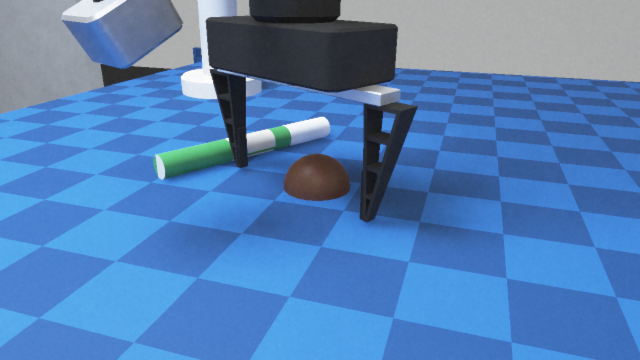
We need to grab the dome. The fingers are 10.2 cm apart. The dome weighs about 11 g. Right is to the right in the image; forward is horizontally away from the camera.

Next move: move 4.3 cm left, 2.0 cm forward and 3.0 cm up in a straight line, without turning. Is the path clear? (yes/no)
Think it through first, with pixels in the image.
Path of the gripper's tip: (296, 189) to (227, 129)
Height above the table: 0.2 cm to 3.2 cm
After 1.2 cm, a finger hits the marker at (230, 149).
Answer: no
